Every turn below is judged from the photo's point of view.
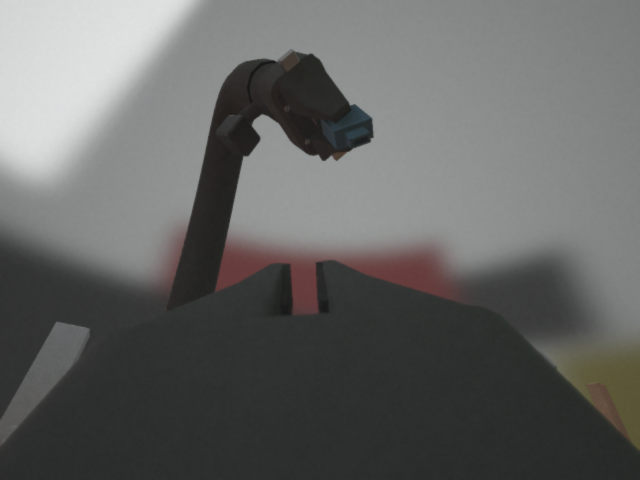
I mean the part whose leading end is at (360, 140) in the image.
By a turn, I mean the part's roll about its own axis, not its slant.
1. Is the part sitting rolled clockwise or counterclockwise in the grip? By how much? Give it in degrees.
Clockwise, 16.6°
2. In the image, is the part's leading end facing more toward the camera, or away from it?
Toward
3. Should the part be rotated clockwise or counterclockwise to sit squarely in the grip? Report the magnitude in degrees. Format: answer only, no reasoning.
Counterclockwise, 16.6°
